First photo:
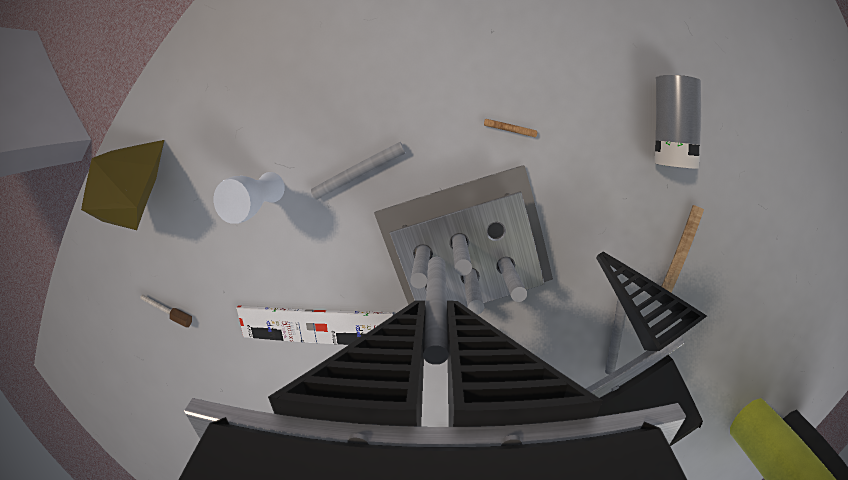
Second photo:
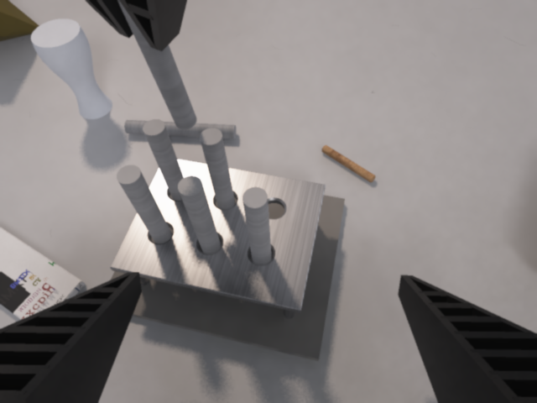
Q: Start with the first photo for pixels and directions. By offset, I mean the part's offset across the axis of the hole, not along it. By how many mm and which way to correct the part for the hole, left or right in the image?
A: 35 mm right
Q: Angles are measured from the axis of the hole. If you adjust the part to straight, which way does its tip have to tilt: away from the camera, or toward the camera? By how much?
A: Away from the camera, 6 degrees
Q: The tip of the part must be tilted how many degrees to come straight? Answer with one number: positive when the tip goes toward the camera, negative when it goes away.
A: -6°
